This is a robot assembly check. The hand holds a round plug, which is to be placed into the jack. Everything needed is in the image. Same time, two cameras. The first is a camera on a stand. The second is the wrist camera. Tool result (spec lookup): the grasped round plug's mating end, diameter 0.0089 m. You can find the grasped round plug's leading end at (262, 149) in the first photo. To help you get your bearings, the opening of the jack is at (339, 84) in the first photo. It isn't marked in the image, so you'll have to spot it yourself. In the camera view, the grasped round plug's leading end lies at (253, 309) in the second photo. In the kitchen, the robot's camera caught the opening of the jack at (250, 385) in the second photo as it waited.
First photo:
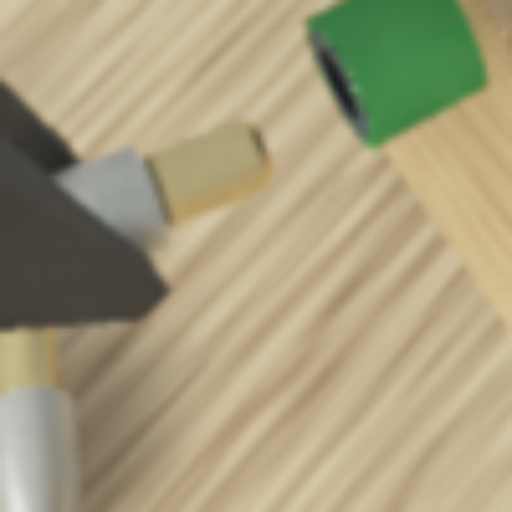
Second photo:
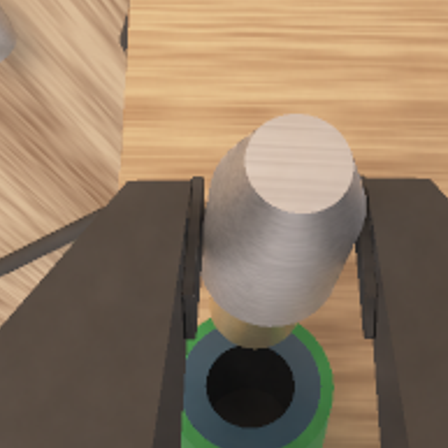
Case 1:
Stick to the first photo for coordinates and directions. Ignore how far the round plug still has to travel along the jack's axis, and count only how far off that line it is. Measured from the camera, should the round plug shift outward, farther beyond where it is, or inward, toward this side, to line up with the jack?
Inward

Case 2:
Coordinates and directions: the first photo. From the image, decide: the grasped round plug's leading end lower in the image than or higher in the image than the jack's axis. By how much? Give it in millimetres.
2.4 mm lower

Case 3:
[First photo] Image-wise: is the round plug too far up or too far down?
Too far down

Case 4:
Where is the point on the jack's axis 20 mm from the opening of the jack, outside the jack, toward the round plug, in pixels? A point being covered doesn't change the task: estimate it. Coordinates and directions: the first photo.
(184, 167)

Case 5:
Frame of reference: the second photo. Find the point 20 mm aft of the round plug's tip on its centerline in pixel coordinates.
(277, 234)

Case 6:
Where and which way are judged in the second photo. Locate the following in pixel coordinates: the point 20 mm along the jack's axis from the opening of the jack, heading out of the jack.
(254, 311)

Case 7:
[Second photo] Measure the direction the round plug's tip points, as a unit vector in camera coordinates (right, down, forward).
[-0.10, 0.38, 0.92]

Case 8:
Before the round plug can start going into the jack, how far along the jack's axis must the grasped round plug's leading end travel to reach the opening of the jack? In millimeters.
10.7 mm

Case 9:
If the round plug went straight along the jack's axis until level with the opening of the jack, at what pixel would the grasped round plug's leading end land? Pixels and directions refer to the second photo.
(251, 348)

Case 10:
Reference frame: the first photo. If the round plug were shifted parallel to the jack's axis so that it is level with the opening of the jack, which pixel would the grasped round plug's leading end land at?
(344, 105)
